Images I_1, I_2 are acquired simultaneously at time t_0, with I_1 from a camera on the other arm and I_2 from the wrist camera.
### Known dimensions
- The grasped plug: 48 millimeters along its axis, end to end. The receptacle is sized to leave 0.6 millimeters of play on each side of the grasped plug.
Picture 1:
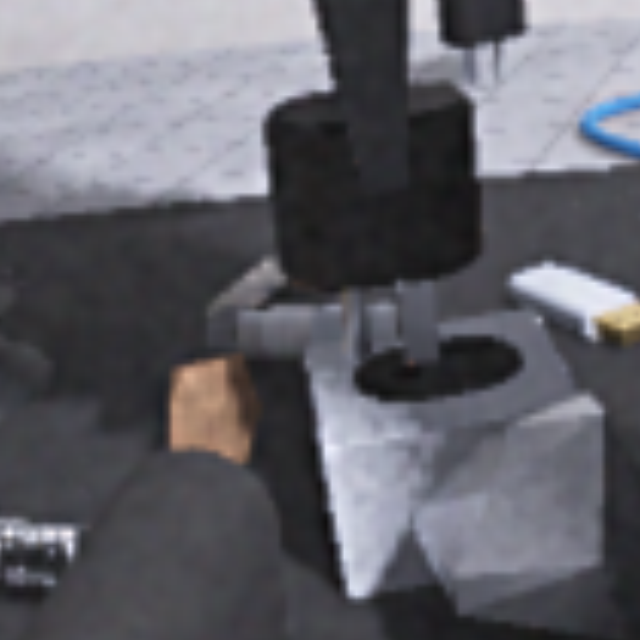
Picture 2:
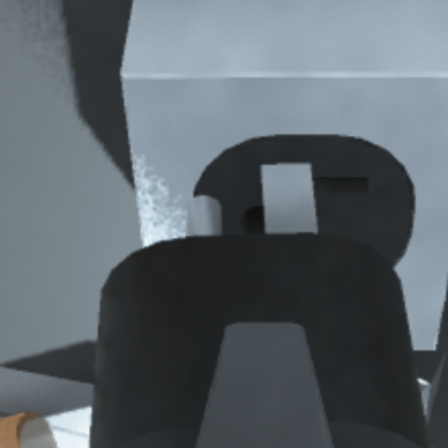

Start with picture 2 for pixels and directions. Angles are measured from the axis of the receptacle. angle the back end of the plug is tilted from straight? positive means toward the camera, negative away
-3°

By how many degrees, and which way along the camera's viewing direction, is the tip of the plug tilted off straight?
3° toward the camera

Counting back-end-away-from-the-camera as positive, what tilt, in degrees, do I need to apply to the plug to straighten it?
-3 degrees

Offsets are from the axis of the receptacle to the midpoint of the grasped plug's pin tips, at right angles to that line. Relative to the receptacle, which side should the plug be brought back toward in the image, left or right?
Right

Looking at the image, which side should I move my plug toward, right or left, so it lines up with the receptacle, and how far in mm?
Right, 8 mm

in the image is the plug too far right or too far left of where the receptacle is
too far left

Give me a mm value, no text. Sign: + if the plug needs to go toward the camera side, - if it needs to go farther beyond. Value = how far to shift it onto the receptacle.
-5

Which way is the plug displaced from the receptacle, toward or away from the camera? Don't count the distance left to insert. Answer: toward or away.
toward

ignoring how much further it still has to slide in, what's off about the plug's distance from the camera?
it's too close

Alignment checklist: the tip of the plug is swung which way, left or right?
left

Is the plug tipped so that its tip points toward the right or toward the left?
Its tip points toward the left.

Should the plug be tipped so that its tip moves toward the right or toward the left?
Its tip should move toward the right.
